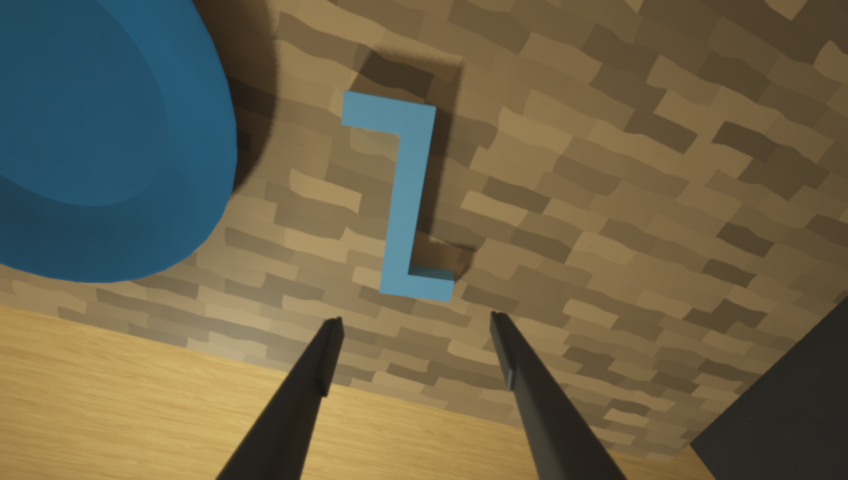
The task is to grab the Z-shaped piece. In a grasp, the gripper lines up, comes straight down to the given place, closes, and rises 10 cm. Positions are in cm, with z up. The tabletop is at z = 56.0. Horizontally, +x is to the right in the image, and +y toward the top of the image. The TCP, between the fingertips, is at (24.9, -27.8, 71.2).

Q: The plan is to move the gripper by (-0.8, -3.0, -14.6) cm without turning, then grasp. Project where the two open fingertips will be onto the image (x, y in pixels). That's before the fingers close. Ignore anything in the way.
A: (372, 237) and (440, 234)

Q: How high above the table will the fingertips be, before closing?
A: 0.7 cm

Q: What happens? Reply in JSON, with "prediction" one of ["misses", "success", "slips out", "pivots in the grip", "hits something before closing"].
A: {"prediction": "success"}

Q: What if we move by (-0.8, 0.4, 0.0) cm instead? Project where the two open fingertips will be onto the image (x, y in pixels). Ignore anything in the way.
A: (320, 317) and (469, 312)

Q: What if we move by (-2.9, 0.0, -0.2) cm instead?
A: (266, 323) and (412, 318)
